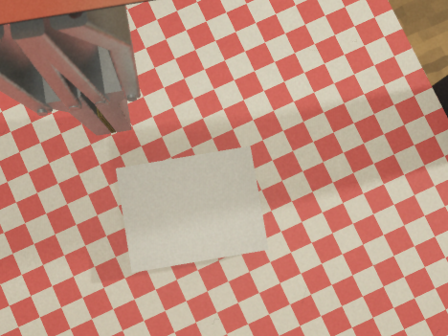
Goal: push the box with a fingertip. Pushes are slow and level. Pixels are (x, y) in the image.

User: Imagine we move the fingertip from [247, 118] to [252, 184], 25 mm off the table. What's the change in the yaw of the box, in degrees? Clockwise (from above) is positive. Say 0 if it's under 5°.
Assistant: 28
